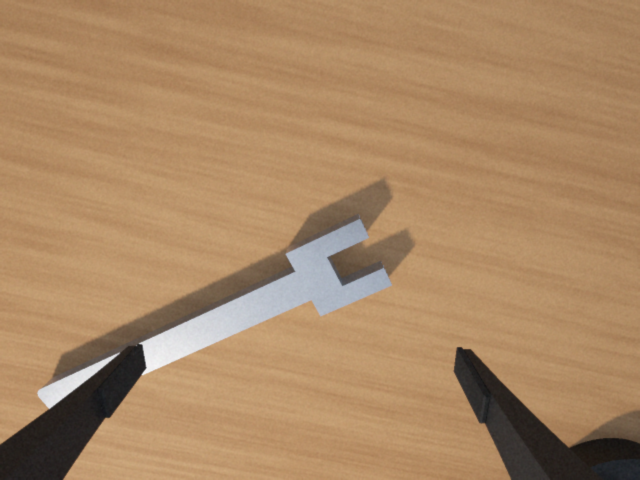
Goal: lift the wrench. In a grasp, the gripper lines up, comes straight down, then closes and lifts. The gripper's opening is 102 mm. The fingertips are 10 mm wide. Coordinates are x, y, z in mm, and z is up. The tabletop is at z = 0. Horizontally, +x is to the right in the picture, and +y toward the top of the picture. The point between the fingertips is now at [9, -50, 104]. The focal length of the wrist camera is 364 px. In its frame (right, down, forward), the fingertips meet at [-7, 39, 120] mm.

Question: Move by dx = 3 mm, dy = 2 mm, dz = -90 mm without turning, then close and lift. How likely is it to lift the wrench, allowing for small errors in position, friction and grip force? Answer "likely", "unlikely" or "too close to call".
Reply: unlikely

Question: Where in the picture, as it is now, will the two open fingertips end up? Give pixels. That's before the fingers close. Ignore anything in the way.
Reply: [226, 255] and [407, 255]

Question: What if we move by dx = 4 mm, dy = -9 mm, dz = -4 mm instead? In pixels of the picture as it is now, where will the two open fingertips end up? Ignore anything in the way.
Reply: [165, 370] and [459, 374]

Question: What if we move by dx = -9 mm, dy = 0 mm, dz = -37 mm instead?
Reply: [165, 302] and [404, 304]
